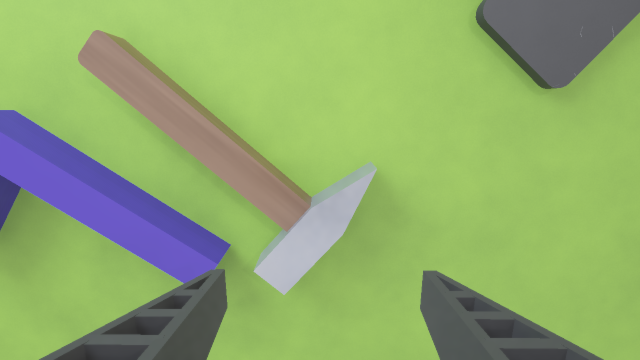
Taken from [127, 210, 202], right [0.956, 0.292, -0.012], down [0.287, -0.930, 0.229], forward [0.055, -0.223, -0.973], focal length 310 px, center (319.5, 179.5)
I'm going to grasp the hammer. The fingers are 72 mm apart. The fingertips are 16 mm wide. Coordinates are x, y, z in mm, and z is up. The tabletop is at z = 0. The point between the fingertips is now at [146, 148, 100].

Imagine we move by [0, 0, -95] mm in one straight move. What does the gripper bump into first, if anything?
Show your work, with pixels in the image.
Path of the gripper's tip: [323, 289] to [323, 207]
Height above the table: 100 mm to 5 mm
After 82 mm, a finger hits the hammer at [257, 202].
Answer: The hammer

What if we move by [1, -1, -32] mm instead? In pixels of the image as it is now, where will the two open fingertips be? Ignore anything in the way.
[249, 251] and [402, 252]

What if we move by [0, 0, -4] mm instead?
[229, 282] and [418, 283]

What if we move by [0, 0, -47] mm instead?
[254, 236] and [393, 237]

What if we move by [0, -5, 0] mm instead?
[223, 300] and [416, 301]

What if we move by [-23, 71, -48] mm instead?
[244, 85] and [399, 85]

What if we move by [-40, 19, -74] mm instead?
[205, 169] and [329, 169]
